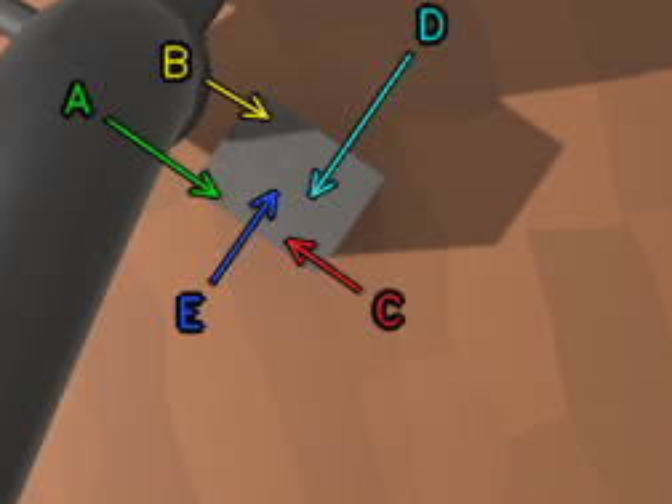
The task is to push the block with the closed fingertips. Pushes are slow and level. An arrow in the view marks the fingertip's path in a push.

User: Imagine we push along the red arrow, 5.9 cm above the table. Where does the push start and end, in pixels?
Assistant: From (358, 289) to (289, 241)

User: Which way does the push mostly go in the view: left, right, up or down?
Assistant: left

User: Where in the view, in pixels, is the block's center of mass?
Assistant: (287, 177)

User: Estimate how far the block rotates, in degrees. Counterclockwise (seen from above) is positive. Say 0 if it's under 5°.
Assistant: -16
